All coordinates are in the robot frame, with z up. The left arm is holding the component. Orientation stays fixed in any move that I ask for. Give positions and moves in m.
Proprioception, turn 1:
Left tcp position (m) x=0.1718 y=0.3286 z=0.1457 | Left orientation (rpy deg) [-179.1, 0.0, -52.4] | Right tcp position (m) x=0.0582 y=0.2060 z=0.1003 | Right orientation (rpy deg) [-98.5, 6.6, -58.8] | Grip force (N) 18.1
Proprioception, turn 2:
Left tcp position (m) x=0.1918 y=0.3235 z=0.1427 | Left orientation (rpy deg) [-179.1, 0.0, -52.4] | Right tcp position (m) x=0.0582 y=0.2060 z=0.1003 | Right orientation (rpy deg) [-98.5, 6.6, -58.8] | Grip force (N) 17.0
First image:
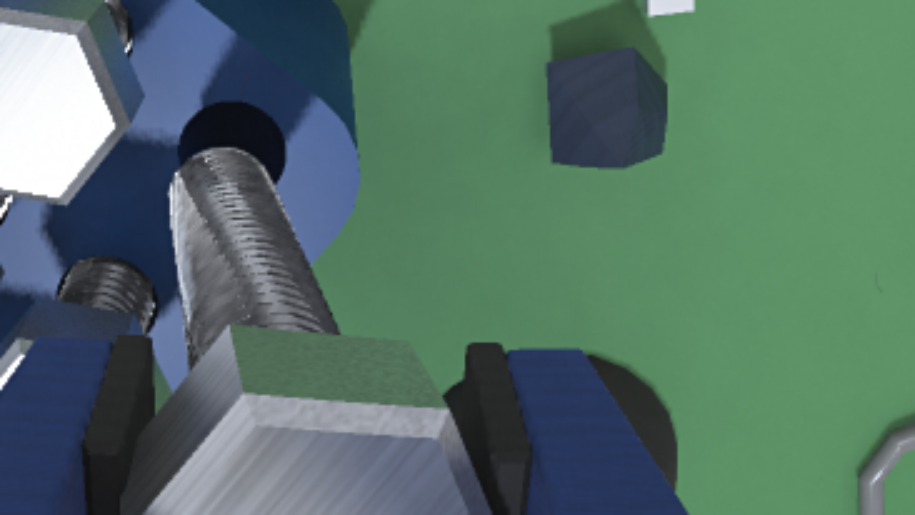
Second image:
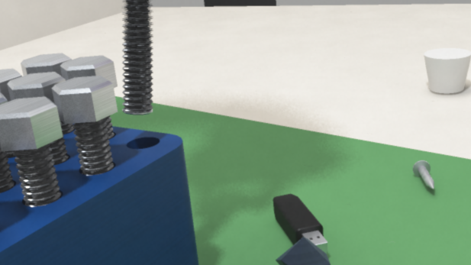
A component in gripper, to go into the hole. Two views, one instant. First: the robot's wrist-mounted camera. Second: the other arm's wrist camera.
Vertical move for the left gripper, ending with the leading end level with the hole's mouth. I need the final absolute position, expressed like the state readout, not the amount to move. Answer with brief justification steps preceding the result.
Now at x=0.1918 y=0.3235 z=0.1427
Move by x=0.0000 y=0.0000 z=-0.0131
x: 0.1918 + 0.0000 = 0.1918
y: 0.3235 + 0.0000 = 0.3235
z: 0.1427 - 0.0131 = 0.1296
Answer: x=0.1918 y=0.3235 z=0.1296
